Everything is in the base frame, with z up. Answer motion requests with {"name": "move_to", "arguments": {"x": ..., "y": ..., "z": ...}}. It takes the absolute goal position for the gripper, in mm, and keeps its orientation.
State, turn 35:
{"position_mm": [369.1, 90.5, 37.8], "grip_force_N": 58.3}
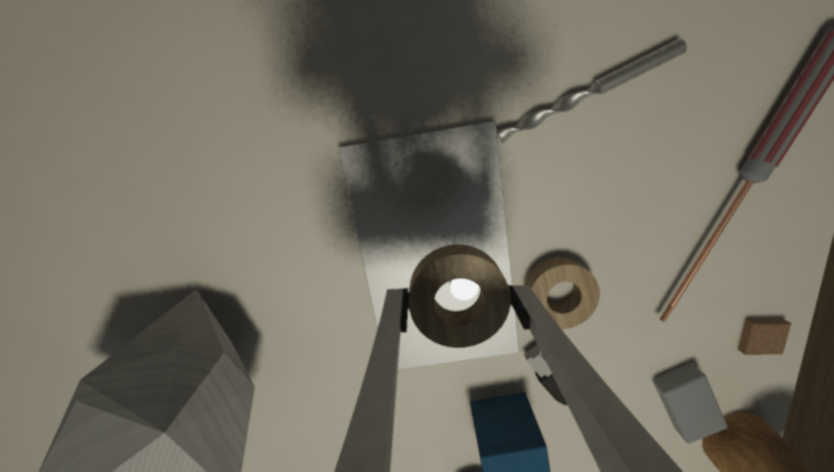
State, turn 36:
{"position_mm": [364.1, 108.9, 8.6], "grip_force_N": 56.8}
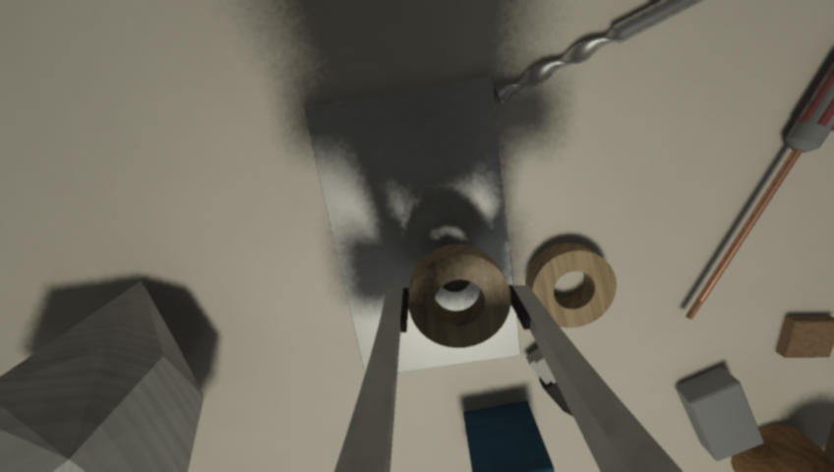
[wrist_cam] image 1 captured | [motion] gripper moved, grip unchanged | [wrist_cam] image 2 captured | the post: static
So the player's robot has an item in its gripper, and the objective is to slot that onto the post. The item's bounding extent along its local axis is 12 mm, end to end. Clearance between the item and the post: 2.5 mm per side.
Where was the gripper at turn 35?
[369.1, 90.5, 37.8]

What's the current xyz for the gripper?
[364.1, 108.9, 8.6]

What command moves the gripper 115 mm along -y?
{"name": "move_to", "arguments": {"x": 364.1, "y": -6.1, "z": 8.6}}
